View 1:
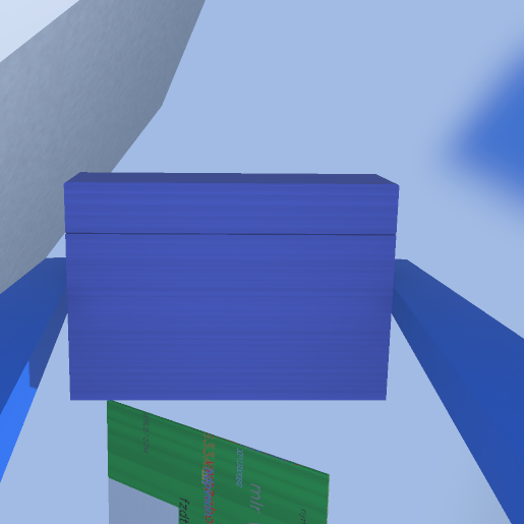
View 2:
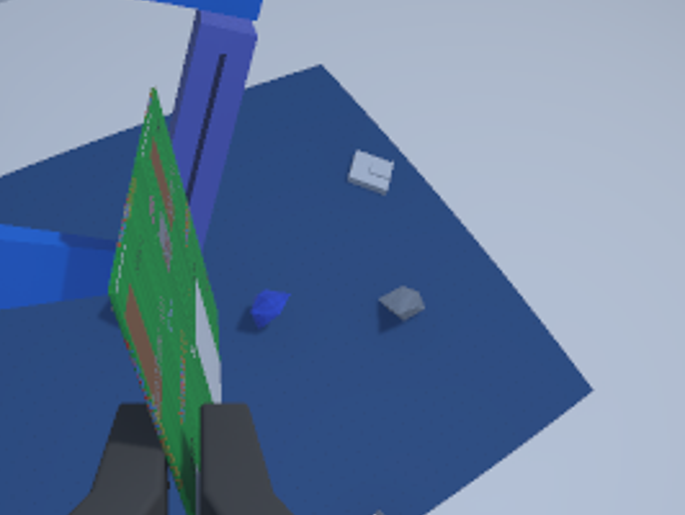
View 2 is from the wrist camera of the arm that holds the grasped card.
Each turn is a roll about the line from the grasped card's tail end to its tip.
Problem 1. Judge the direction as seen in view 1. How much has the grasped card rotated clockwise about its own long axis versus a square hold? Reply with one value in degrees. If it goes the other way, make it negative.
14

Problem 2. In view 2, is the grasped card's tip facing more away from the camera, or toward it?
Away

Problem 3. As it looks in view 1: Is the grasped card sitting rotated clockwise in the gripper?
Yes
